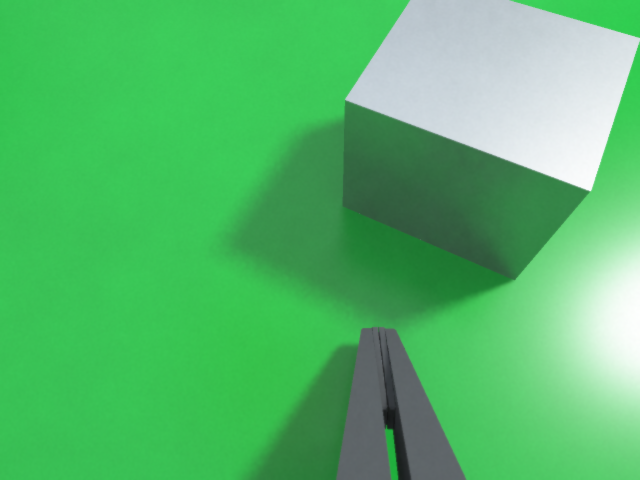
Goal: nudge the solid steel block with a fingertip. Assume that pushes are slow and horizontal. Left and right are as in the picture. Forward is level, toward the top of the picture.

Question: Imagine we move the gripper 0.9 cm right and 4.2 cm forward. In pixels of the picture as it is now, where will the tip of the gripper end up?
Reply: (402, 189)

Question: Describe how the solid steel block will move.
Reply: It slides, and turns clockwise by about 15° (seen from above).

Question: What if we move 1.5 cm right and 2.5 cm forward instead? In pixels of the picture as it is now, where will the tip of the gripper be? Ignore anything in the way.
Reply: (428, 245)

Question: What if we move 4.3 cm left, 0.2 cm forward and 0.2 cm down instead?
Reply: (202, 330)
